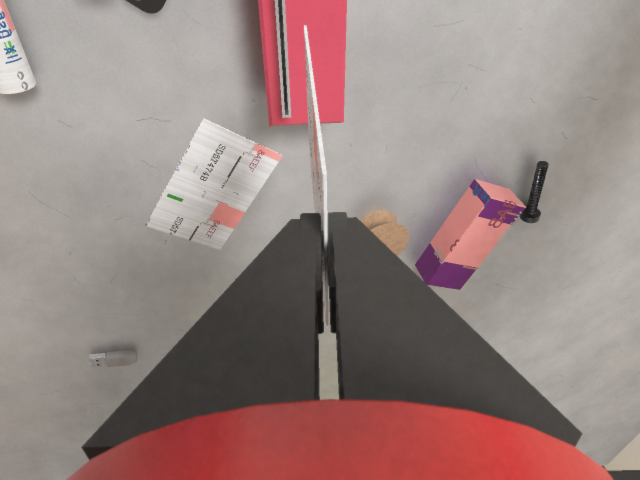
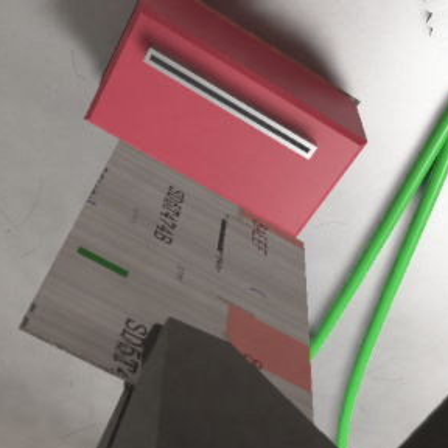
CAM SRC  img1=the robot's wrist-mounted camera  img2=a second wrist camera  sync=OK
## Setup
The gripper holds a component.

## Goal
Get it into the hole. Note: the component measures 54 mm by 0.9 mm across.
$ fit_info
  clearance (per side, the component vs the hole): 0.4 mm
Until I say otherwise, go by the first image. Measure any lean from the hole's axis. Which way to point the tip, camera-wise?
Away from the camera.
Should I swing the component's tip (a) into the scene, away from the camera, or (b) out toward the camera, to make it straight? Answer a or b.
a
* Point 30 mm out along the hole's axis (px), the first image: (285, 86)
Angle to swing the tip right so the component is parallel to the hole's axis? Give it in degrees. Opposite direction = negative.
-1
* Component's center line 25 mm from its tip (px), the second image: (205, 236)
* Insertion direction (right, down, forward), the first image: [-0.09, -0.66, 0.75]
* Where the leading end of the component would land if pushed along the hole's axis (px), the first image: (301, 56)
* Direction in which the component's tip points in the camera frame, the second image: [0.12, -0.59, 0.80]
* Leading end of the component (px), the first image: (308, 98)
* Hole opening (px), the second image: (232, 105)
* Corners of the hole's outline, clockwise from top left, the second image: (153, 55), (309, 148), (305, 152), (151, 60)
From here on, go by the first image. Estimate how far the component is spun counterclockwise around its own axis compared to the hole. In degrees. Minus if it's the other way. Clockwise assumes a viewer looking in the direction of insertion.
1
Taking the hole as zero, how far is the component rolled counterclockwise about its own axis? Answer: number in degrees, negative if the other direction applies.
1
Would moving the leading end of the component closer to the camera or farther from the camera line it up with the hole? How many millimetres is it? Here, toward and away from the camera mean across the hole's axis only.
0 mm
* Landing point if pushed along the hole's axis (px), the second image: (220, 130)
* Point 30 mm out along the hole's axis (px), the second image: (228, 143)
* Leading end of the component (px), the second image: (213, 193)
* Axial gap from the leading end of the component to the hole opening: 44 mm
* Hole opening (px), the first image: (283, 59)
